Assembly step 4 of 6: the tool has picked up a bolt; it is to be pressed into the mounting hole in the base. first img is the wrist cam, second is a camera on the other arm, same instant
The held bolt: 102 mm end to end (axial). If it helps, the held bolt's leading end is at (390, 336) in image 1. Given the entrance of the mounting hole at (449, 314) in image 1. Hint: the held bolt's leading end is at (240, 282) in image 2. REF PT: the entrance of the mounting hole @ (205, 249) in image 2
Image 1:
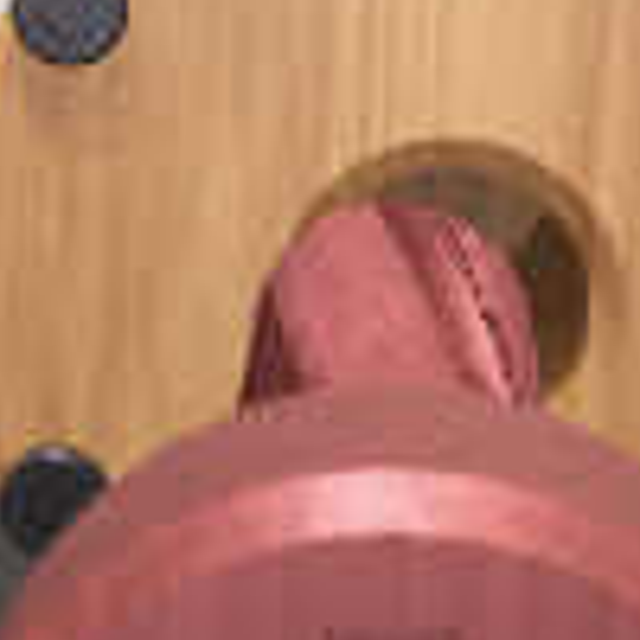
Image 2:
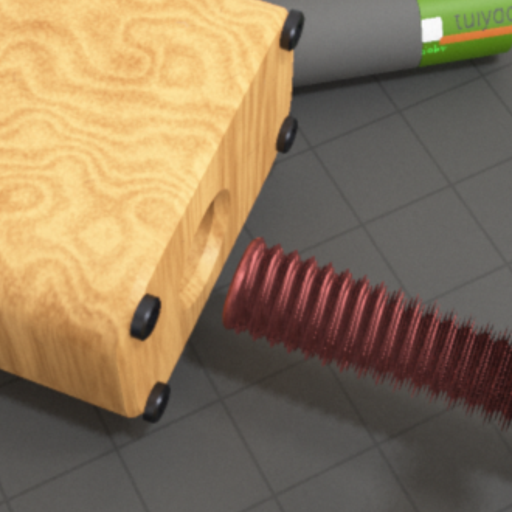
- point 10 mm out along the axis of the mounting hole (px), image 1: (452, 345)
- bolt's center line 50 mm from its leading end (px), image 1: (391, 549)
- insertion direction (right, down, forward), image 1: [0.00, -0.26, 0.96]
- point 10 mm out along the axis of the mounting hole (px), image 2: (263, 269)
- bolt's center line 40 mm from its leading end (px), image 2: (481, 370)
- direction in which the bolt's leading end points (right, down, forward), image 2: [-0.93, -0.33, 0.15]
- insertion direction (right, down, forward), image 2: [-0.93, -0.32, 0.16]
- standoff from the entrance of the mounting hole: 0.7 cm
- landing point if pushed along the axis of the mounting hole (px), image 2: (196, 266)
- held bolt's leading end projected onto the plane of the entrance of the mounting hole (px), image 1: (390, 314)
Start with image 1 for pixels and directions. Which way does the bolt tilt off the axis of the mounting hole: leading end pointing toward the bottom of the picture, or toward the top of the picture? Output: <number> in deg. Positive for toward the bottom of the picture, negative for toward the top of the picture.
-1
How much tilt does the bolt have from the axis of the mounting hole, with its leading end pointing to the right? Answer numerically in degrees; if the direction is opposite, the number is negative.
0
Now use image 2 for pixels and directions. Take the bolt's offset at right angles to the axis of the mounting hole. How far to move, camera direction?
1 mm away from the camera.
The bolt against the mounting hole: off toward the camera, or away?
toward the camera
